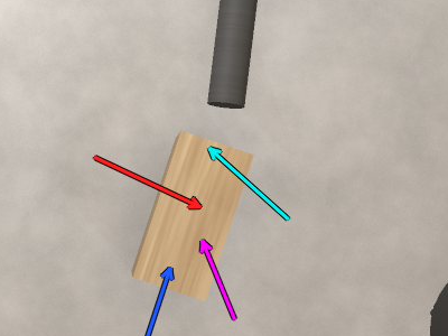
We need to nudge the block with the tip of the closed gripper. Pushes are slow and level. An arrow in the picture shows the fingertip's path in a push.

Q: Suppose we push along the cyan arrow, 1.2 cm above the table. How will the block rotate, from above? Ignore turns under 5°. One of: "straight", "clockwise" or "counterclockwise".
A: counterclockwise
